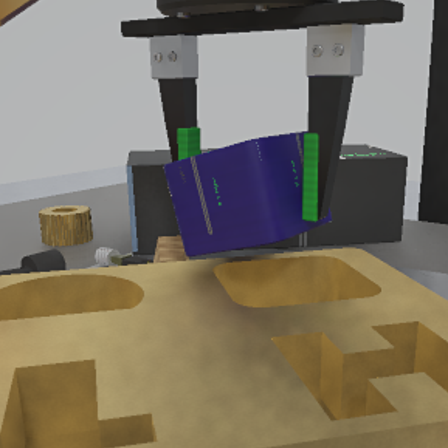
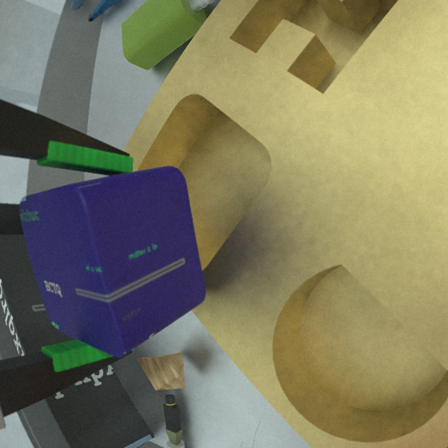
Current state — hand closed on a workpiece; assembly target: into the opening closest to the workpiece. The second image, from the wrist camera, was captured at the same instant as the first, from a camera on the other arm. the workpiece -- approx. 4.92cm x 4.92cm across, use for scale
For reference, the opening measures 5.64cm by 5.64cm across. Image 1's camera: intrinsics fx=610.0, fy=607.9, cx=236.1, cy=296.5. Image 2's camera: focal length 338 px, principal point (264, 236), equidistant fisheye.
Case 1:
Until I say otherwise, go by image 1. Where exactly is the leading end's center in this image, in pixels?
(260, 238)
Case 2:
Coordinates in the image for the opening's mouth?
(292, 278)
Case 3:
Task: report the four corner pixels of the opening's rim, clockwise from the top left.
(208, 264), (332, 254), (392, 295), (239, 310)
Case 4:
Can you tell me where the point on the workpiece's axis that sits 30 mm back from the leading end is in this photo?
(243, 167)
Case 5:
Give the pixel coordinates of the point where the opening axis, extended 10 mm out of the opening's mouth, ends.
(292, 253)
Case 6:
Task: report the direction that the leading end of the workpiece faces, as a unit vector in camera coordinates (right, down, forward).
[0.23, 0.96, 0.18]
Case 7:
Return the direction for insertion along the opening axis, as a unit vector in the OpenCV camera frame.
[0.01, 0.94, 0.34]
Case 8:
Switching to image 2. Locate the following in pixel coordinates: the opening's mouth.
(188, 179)
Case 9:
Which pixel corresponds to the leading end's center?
(147, 237)
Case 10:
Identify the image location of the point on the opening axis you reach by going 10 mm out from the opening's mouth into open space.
(170, 176)
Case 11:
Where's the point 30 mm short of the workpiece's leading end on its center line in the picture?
(81, 263)
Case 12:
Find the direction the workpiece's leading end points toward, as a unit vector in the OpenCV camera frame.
[0.47, -0.27, 0.84]
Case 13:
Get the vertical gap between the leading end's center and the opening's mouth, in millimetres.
10.7 mm
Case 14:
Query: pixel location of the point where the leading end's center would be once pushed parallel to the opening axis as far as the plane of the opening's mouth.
(167, 237)
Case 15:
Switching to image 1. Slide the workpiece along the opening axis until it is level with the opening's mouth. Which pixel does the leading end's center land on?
(260, 263)
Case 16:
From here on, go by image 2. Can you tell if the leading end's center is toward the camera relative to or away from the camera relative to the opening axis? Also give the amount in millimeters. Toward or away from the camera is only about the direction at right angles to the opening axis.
Away, 8.1 mm
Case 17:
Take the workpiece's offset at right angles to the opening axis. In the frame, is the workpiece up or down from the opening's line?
It's down from the line in the frame.
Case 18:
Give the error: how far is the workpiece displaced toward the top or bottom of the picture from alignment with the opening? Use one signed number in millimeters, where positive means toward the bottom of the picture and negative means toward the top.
+23.0 mm
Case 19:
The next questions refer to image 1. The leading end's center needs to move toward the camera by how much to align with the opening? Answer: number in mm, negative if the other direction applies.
20.5
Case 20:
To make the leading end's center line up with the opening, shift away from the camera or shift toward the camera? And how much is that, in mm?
Toward, 20.5 mm
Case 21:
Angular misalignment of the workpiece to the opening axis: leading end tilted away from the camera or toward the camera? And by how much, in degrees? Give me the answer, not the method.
Toward, 9°
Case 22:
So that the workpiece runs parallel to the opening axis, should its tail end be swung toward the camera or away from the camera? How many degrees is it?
Toward, 9°
